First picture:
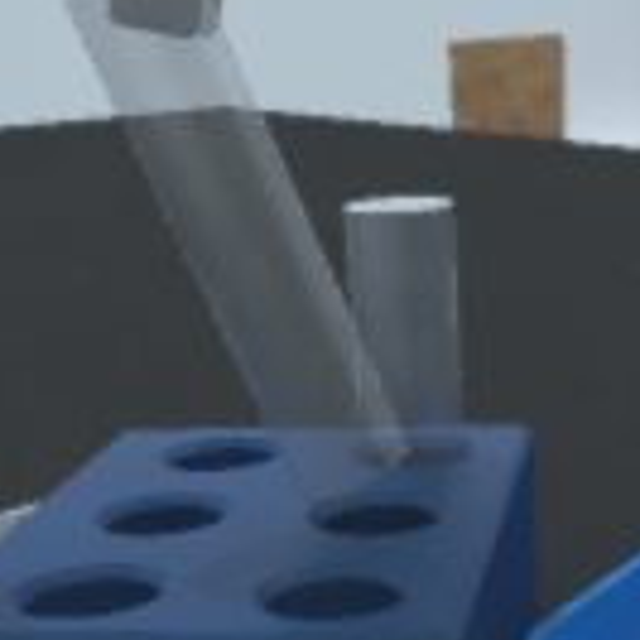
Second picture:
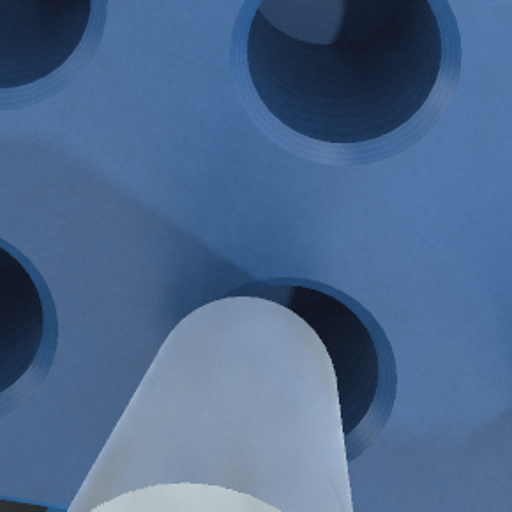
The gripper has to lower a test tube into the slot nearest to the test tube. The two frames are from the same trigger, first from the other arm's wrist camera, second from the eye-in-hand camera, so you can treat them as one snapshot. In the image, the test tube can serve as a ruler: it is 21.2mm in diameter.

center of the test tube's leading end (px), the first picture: (356, 476)
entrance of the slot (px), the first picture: (378, 512)
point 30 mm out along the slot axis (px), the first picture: (367, 350)
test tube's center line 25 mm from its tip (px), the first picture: (297, 349)
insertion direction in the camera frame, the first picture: [0.04, 0.92, 0.40]
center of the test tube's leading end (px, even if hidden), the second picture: (244, 390)
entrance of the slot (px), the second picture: (285, 380)
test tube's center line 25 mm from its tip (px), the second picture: (234, 437)
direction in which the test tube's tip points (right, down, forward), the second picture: [0.07, 0.14, 0.99]
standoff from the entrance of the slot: 9 mm
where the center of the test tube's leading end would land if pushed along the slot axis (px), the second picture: (243, 353)
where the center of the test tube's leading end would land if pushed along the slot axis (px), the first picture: (359, 522)
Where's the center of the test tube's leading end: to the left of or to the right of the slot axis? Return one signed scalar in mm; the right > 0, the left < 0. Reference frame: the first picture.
-4
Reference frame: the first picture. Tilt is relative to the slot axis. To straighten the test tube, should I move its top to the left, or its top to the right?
Top to the right
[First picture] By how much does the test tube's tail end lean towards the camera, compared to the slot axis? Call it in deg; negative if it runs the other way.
1.4
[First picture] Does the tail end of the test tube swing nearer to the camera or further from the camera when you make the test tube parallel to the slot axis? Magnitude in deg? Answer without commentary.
1.4° further
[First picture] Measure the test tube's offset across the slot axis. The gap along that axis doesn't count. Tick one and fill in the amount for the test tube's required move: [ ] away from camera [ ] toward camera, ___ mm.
Away from camera, 5 mm
